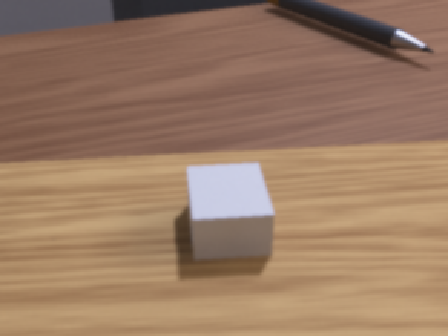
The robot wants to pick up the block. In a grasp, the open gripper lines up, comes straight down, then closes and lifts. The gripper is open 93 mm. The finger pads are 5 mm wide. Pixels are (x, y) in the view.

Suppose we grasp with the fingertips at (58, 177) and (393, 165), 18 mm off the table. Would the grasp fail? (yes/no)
yes
